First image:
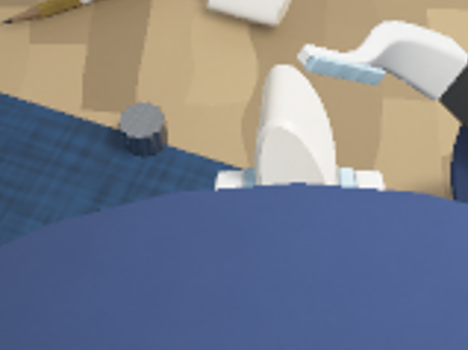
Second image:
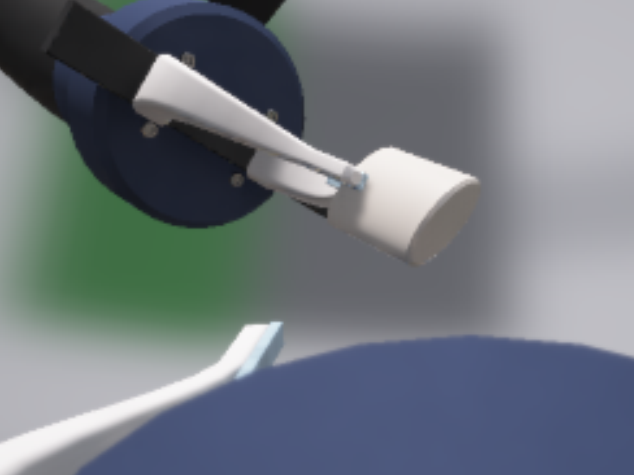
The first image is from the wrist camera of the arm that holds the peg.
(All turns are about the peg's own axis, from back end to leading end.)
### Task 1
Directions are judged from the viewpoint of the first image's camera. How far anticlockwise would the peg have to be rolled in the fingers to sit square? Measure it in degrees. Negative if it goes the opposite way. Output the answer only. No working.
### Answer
-16
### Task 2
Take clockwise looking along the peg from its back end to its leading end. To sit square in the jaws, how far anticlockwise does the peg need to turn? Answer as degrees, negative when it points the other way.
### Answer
-16
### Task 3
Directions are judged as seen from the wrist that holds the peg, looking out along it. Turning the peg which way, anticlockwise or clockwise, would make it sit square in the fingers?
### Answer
Clockwise
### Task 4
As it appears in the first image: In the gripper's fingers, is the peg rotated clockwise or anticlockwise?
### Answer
Anticlockwise
